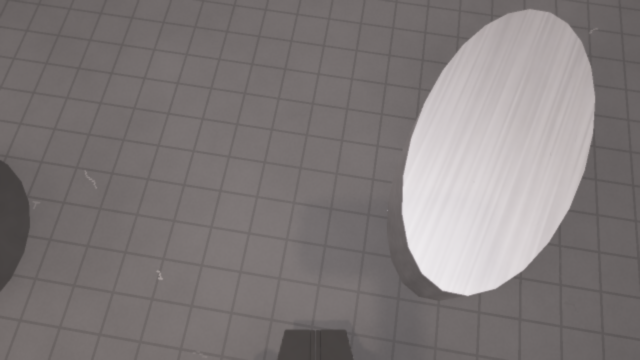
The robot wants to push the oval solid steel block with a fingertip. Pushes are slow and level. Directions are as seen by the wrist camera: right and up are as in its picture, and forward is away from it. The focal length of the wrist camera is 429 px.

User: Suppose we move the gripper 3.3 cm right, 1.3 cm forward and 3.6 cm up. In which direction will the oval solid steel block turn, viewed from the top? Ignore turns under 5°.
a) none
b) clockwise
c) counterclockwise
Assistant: a
